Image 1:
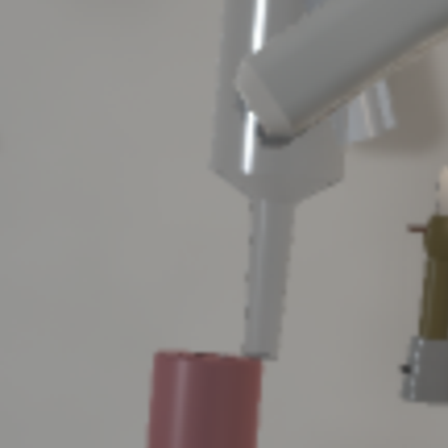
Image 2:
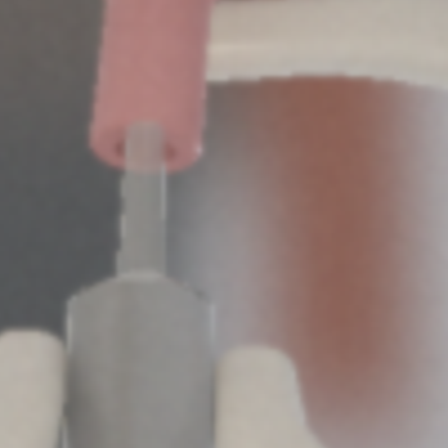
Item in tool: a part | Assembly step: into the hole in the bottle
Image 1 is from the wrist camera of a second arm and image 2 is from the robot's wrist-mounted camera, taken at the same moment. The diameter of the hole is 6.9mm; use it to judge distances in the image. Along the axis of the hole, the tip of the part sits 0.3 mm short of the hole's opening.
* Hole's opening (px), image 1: (208, 355)
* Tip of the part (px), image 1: (260, 356)
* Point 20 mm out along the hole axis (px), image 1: (222, 177)
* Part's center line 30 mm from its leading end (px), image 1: (283, 88)
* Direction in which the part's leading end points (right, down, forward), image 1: [-0.08, 0.99, 0.06]
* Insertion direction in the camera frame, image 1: [-0.08, 1.00, 0.00]
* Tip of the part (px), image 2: (145, 129)
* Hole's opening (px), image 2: (145, 150)
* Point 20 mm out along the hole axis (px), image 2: (128, 320)
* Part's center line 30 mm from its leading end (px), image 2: (139, 398)
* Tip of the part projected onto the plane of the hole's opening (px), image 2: (145, 126)
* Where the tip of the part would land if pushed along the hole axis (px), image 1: (260, 359)

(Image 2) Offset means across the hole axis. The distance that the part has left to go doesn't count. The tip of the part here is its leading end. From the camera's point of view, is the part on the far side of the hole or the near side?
The near side

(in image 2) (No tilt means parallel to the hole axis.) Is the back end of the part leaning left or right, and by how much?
Right, 3.9°

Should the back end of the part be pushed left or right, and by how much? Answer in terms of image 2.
Left, 3.9°

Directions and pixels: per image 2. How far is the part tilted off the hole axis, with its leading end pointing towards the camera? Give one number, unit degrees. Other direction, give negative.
-0.4

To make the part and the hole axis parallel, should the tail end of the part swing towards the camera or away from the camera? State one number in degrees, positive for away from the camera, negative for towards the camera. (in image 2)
+0.4

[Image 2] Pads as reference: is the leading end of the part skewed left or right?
Left
